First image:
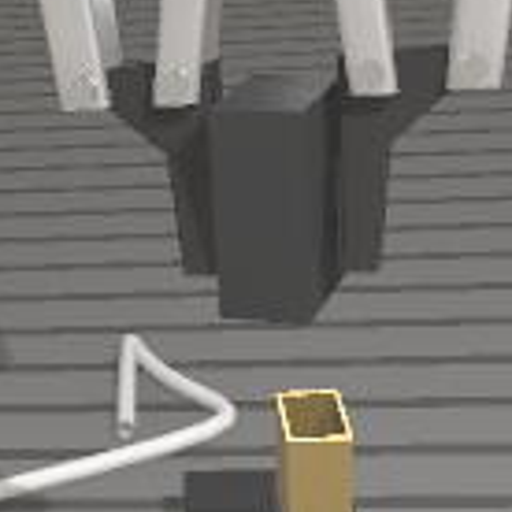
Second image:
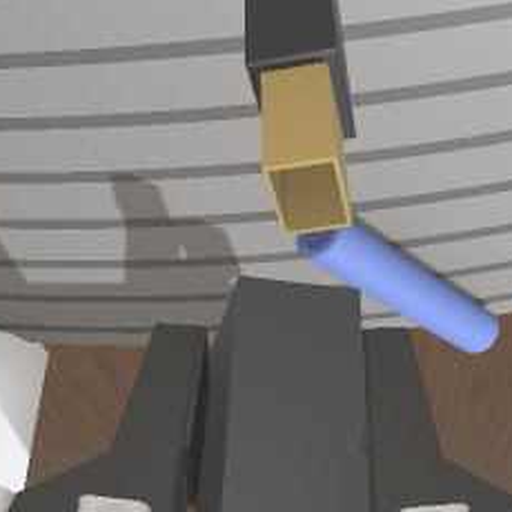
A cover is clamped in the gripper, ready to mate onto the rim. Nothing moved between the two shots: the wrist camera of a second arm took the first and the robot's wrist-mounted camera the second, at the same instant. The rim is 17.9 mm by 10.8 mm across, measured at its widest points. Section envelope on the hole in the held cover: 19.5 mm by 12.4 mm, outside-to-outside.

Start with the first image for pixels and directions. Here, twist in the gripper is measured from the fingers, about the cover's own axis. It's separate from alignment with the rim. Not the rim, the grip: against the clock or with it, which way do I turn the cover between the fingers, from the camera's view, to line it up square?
against
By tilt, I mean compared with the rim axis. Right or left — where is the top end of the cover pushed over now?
It is pushed over to the left.
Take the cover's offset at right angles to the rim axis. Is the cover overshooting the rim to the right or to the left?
left
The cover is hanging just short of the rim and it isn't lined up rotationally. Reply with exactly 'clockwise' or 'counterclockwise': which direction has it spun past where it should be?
clockwise
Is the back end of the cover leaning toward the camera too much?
No
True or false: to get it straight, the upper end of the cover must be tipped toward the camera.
True
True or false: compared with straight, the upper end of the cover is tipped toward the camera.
False
